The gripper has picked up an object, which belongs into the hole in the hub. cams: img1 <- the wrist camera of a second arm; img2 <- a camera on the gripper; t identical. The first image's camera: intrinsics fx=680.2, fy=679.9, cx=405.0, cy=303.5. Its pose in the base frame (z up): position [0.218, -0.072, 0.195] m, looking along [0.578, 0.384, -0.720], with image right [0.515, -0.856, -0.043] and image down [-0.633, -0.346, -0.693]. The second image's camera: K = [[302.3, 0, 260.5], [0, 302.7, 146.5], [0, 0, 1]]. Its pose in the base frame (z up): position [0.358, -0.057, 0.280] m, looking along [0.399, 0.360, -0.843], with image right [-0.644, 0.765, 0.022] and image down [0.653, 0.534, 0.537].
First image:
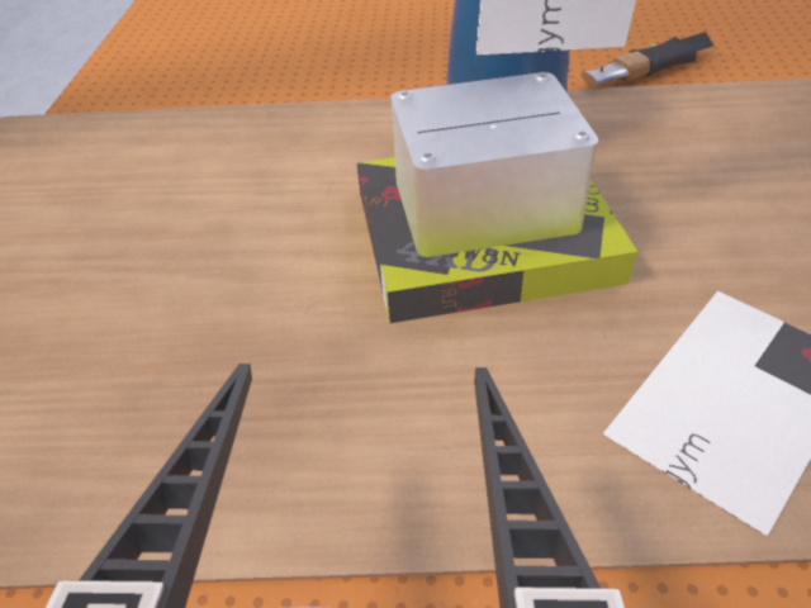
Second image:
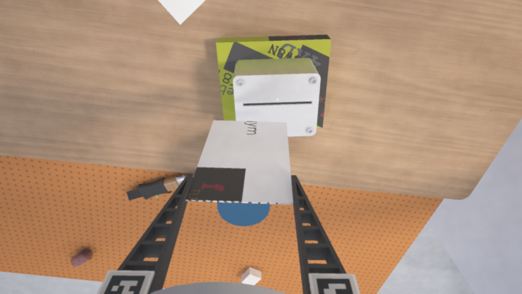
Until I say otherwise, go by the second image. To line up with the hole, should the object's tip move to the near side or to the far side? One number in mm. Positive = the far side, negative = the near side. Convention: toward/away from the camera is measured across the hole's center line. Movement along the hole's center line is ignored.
-1.9
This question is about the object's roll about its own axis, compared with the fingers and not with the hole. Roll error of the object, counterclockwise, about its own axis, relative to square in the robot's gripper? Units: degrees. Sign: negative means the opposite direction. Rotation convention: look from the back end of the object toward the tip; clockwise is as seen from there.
0
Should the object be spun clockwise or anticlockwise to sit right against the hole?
anticlockwise
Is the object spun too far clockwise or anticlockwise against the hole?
clockwise
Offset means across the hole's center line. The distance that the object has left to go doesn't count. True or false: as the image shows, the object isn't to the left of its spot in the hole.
False
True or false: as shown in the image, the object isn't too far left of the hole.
False
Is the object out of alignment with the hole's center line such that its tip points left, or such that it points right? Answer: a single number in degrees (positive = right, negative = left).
+3
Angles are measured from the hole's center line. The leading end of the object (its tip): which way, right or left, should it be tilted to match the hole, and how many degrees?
Left, 3°
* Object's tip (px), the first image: [551, 50]
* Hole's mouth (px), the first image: [490, 121]
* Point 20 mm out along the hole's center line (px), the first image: [492, 71]
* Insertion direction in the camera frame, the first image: [0.04, 0.69, 0.72]
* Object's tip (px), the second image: [249, 121]
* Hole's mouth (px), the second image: [277, 103]
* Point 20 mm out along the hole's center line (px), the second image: [279, 115]
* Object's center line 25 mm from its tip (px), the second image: [247, 139]
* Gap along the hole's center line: 23.4 mm
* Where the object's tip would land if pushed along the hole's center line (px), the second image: [250, 108]
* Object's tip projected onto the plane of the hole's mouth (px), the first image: [544, 109]
